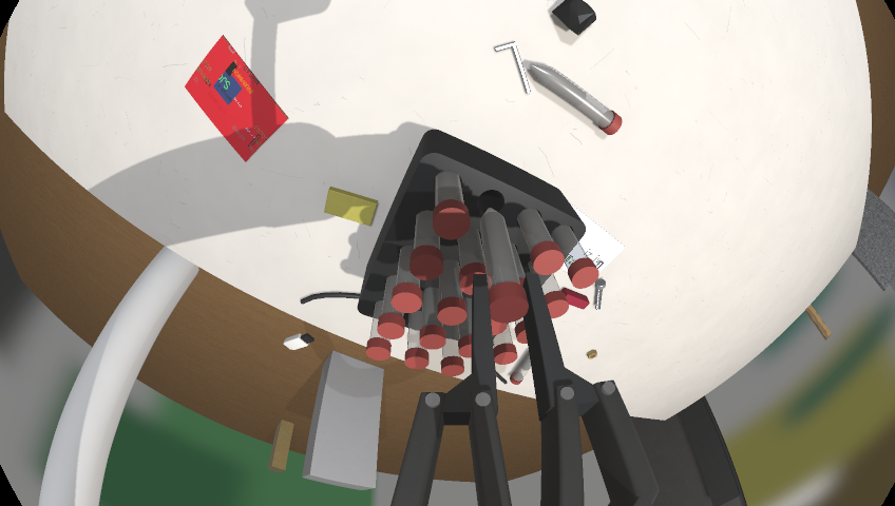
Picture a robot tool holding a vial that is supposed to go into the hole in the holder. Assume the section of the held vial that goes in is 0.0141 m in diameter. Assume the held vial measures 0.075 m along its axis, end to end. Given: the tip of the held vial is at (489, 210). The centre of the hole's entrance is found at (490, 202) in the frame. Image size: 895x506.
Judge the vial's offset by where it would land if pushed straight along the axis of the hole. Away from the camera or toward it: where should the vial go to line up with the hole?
Toward it
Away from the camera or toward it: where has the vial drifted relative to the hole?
Away from it
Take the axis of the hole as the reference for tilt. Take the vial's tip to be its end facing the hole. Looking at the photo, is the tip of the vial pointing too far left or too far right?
It's pointing too far right.
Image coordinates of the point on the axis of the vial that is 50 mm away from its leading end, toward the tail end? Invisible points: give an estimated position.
(500, 267)
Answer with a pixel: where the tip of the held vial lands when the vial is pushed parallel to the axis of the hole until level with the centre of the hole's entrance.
(489, 208)
